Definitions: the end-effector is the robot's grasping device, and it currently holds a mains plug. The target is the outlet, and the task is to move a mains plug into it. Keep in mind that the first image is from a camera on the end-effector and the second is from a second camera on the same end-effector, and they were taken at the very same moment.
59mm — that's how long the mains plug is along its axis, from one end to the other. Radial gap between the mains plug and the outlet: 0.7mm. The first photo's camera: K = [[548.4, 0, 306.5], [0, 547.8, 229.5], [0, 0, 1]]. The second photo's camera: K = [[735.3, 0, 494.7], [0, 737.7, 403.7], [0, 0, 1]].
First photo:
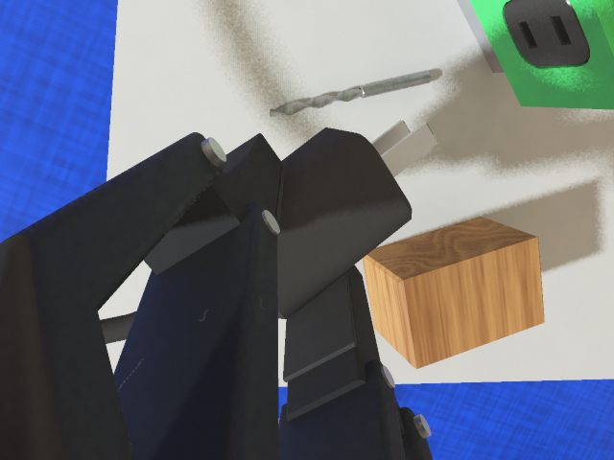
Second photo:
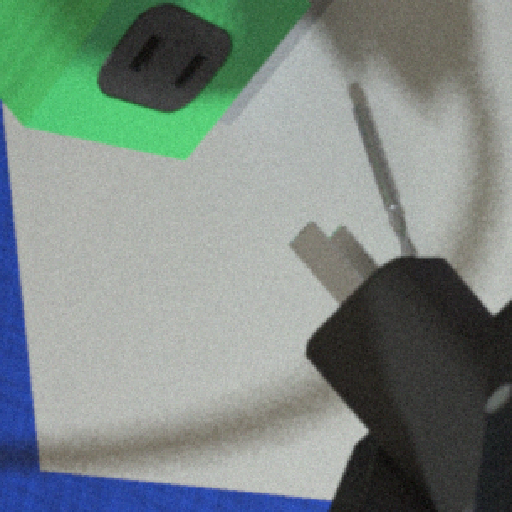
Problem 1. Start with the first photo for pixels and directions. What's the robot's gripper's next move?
It's lined up and straight, so guide it straight in.
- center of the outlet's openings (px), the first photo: (543, 32)
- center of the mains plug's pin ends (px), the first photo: (419, 130)
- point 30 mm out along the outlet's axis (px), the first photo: (459, 98)
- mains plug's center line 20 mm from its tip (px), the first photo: (360, 176)
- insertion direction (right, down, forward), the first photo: [0.78, -0.62, 0.09]
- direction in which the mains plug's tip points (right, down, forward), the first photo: [0.78, -0.61, 0.09]
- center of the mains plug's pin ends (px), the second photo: (317, 233)
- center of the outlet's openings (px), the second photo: (169, 62)
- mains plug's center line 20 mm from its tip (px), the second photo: (384, 312)
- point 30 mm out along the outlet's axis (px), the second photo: (269, 180)
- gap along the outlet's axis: 43.8 mm
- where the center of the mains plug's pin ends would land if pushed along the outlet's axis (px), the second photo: (170, 62)
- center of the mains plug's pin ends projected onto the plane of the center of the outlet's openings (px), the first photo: (543, 33)

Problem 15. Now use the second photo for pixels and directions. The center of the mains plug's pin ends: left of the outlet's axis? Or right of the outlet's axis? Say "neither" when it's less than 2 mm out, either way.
neither

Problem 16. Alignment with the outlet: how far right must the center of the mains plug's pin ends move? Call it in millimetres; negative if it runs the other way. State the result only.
-0.2
